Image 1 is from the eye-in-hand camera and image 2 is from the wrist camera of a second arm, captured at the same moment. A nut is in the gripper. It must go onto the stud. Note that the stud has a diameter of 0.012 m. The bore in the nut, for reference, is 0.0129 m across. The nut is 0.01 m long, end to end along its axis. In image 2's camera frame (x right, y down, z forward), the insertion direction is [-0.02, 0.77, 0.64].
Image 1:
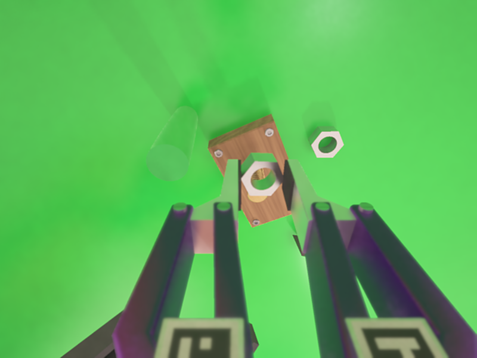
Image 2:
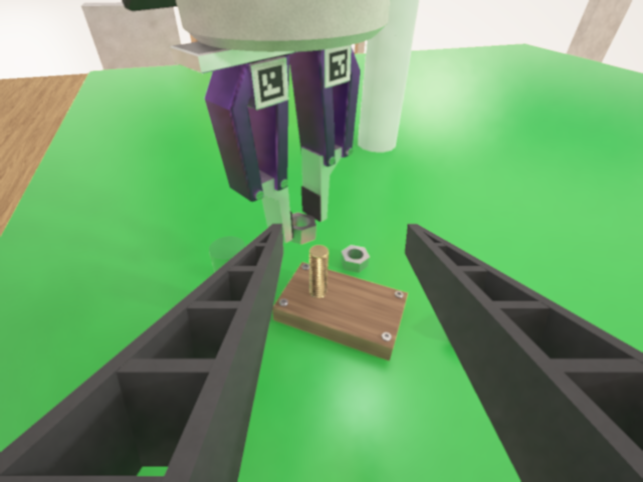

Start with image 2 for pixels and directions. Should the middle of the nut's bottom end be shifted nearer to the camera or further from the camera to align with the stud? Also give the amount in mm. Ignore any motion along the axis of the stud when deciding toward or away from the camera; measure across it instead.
12.7 mm nearer

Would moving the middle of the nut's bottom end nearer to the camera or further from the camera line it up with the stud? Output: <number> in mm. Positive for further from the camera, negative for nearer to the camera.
-12.7
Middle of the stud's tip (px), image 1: [257, 194]
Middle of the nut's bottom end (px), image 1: [258, 169]
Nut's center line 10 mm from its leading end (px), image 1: [263, 179]
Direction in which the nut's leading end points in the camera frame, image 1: [-0.15, -0.51, 0.85]
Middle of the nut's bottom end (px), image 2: [299, 235]
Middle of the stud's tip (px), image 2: [319, 250]
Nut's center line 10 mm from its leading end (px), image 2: [299, 221]
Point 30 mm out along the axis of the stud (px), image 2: [320, 209]
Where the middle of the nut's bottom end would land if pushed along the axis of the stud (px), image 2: [299, 237]
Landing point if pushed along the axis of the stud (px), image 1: [258, 167]

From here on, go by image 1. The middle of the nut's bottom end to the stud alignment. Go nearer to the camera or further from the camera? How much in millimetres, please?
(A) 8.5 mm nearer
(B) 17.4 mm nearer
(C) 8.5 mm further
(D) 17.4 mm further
D

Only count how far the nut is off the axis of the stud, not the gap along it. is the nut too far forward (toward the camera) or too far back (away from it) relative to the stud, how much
too far forward, 17.4 mm

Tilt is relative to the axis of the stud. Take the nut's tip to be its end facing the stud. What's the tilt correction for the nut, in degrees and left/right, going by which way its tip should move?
7° right

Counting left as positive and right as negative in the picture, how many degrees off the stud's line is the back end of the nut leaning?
-7°
